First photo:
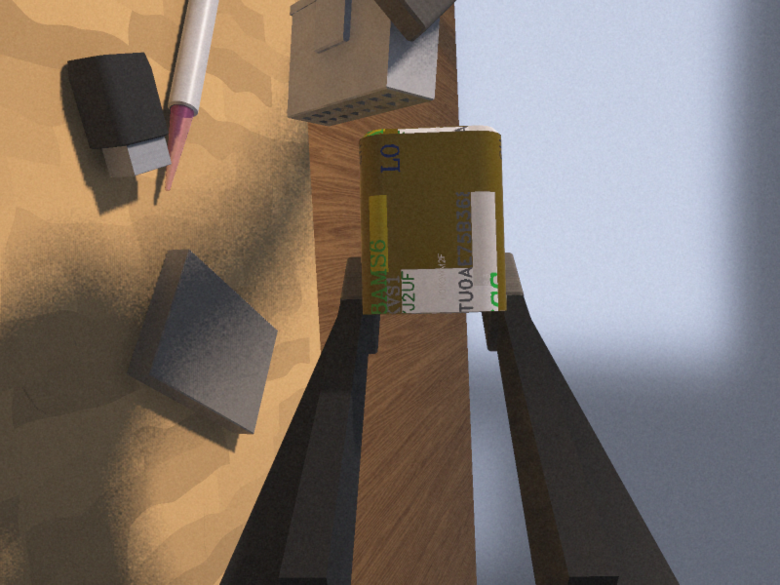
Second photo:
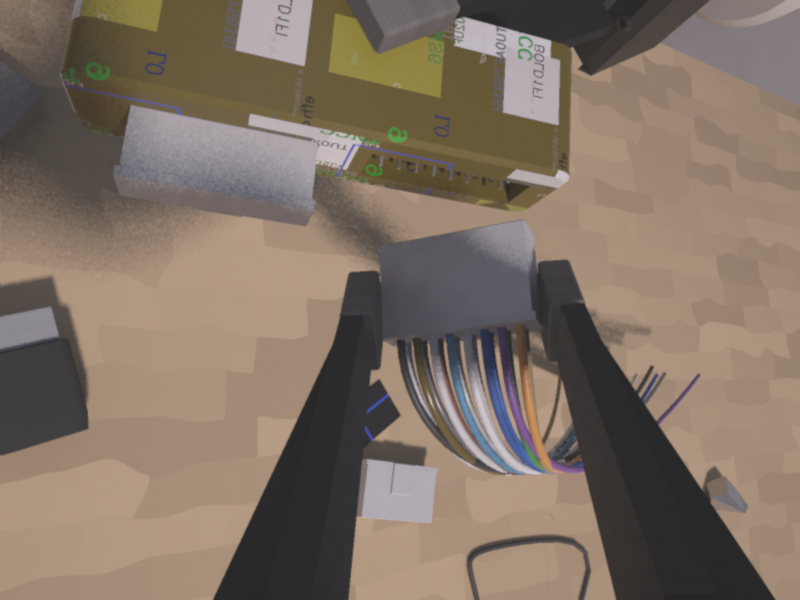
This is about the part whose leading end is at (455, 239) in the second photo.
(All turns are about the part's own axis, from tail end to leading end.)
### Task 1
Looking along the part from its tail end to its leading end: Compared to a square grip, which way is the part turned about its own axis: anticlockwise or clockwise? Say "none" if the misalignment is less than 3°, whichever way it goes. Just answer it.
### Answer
anticlockwise
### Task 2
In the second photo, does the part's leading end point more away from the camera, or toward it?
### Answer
away
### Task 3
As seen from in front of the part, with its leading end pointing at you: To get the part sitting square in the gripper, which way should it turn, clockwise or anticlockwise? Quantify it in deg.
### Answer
18° anticlockwise
